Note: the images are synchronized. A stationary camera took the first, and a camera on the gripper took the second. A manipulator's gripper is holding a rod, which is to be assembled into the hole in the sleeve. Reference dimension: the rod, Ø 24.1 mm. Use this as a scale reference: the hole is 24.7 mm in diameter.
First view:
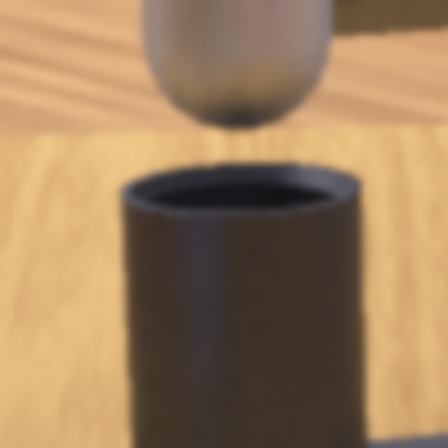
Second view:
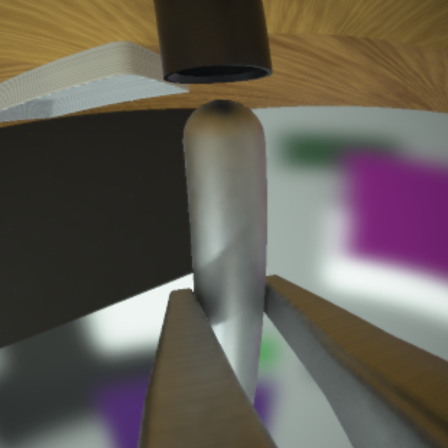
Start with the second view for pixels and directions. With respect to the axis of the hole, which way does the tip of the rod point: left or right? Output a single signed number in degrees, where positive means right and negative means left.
0.0

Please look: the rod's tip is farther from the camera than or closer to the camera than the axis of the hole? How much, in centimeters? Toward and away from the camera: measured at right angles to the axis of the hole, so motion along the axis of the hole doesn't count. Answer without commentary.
0.01 cm closer
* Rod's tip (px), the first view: [239, 128]
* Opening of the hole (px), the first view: [241, 187]
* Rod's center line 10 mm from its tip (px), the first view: [237, 49]
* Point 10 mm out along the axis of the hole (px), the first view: [238, 109]
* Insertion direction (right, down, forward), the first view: [0.03, 0.92, 0.40]
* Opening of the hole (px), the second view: [218, 75]
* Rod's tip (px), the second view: [220, 100]
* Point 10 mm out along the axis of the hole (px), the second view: [221, 108]
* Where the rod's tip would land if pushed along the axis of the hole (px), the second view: [218, 75]
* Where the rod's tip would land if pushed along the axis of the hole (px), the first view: [241, 187]
